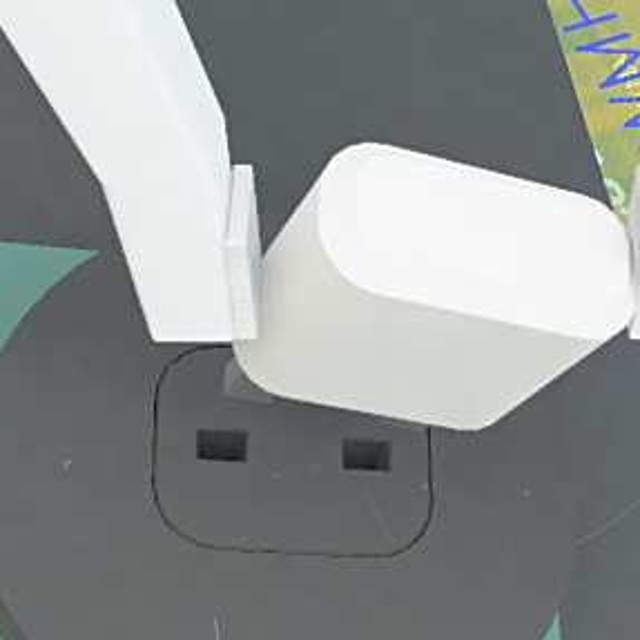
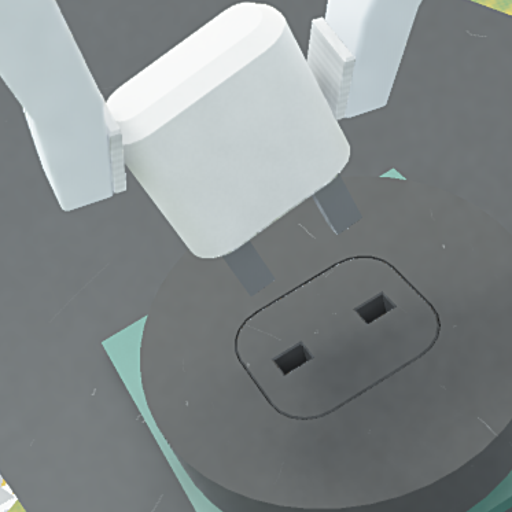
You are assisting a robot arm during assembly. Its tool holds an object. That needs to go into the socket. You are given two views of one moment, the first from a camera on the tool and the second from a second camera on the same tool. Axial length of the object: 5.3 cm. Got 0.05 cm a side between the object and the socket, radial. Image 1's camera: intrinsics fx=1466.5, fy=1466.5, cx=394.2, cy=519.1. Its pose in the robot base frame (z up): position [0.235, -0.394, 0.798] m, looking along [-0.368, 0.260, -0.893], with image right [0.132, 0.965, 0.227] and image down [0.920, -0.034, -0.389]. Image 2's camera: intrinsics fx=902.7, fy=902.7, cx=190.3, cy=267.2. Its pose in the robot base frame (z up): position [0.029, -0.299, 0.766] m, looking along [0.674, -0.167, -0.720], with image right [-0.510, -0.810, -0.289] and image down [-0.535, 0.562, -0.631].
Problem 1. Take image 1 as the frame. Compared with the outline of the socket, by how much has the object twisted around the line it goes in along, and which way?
Clockwise, 2.5°.

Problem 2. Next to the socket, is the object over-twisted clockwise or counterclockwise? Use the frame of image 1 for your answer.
clockwise

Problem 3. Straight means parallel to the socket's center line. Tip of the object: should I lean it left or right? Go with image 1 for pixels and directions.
Right.

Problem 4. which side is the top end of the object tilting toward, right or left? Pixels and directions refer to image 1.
right

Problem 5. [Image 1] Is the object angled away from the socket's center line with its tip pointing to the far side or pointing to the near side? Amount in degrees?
Far side, 3.8 degrees

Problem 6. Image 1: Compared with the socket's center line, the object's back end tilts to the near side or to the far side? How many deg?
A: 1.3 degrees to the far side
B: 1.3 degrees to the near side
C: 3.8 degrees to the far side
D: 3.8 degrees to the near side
D

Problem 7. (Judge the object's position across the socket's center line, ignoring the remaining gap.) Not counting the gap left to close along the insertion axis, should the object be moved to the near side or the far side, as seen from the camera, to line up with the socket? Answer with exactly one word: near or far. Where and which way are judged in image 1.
far

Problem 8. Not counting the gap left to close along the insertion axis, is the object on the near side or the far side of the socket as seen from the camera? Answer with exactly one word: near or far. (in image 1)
near
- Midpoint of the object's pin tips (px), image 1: [324, 401]
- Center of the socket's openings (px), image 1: [295, 449]
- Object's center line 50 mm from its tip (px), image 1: [484, 243]
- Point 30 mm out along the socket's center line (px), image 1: [332, 351]
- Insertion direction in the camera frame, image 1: [-0.23, 0.39, 0.89]
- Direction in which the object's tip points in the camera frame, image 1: [-0.38, 0.26, 0.89]
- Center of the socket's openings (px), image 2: [334, 333]
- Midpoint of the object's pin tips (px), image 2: [303, 253]
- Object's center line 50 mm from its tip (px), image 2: [191, 74]
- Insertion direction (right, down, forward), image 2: [0.29, 0.63, 0.72]
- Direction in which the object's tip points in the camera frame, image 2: [0.47, 0.61, 0.64]
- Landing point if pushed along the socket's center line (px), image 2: [324, 321]
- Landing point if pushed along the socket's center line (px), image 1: [295, 474]
